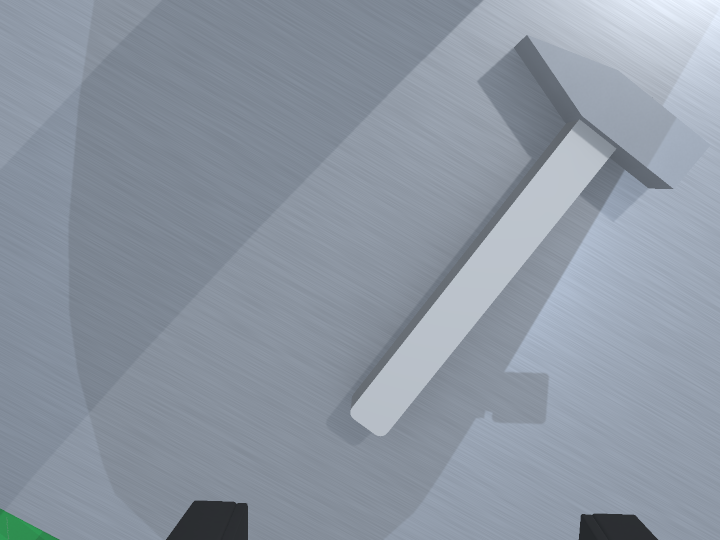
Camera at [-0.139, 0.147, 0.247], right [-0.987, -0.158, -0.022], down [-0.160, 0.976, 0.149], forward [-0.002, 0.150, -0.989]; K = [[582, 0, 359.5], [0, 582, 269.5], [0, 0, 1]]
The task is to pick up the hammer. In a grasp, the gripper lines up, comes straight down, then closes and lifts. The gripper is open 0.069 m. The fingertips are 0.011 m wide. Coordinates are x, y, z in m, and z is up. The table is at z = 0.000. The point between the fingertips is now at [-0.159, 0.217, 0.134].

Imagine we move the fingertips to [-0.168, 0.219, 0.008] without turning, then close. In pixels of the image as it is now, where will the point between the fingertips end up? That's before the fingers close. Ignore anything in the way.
[413, 363]

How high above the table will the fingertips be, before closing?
0.008 m

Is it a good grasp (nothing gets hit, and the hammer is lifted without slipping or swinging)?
No.

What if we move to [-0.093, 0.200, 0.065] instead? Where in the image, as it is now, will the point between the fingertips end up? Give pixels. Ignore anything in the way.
[204, 325]

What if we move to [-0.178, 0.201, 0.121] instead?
[500, 446]

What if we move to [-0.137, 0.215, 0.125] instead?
[313, 483]

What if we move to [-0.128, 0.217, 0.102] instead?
[288, 440]

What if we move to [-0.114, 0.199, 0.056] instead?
[275, 324]
